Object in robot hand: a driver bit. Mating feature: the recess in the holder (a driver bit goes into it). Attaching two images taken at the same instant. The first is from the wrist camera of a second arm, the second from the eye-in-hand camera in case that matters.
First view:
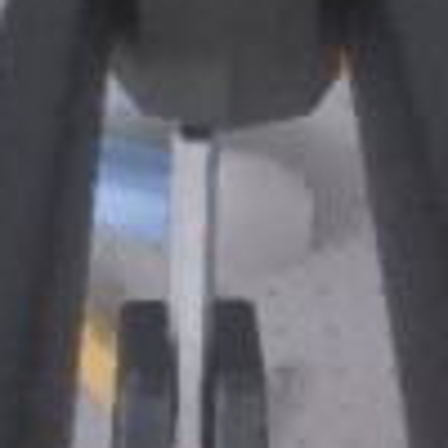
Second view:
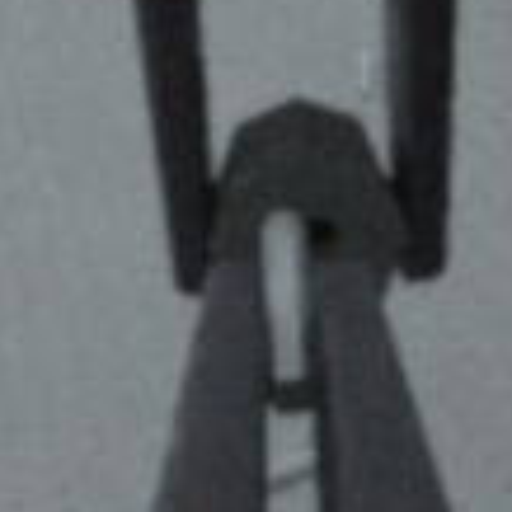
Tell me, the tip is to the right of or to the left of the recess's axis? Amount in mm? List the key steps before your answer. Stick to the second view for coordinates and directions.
Tip at [284, 227], recess at [319, 238]
Gap along the axis ≈ 4.0 mm
Pushed straight in, it lands at [283, 217]
Its miss has a component of 32.8 px left
Scale that way ≈ 8.49 px/mm
Offset = 32.8 / 8.49 = 3.9 mm
Answer: Left, 3.9 mm
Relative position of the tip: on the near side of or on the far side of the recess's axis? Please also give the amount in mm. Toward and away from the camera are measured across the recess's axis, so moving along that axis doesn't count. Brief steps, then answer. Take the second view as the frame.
The second view: tip at [284, 227], recess at [319, 238]
The first view: tip at [195, 129], recess at [236, 82]
Let g be the gap along the axis, d the offset away from the second view's camera, and s the offset to the right in the second view
s ≈ -3.9 mm
In the second view it looks -1.9 mm out along the axis: 0.31 g + 0.95 d + 0.03 s = -1.9
In the first view it looks 4.9 mm out along the axis: 0.89 g - 0.45 d + 0.02 s = 4.9
Solving: g = 4.0 mm, d = -3.2 mm
Answer: Near side, 3.2 mm
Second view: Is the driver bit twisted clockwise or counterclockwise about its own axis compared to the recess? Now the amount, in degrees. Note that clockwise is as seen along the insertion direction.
Hard to tell from this view: probably between 6° clockwise and 23° counterclockwise. I'd look again from closer, or from another side.
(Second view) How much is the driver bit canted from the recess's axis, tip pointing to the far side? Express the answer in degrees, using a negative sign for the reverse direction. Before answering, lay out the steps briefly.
If it were straight, the driver bit would be seen about 18° from end-on
It's seen about 21° from end-on
Its back end leans 21 - 18 = 3° to the far side, so its tip points to the near side
Answer: -3
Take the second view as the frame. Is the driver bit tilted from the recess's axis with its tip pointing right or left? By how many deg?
Right, 1°
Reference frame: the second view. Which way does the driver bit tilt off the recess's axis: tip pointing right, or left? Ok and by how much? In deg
Right, 1°
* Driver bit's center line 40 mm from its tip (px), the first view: [188, 421]
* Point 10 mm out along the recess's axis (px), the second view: [324, 266]
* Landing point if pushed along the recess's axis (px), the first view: [195, 95]
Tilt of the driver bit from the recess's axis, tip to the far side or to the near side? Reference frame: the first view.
Near side
